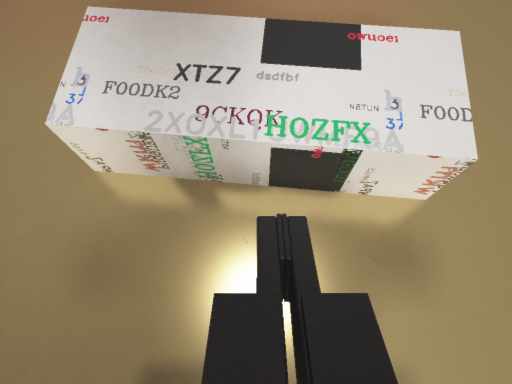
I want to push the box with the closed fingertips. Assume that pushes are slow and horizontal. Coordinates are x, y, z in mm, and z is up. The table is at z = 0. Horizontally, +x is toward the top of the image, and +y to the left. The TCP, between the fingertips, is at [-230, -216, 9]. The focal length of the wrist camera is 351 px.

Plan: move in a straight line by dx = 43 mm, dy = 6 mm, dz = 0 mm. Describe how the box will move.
It slides along with almost no turn.
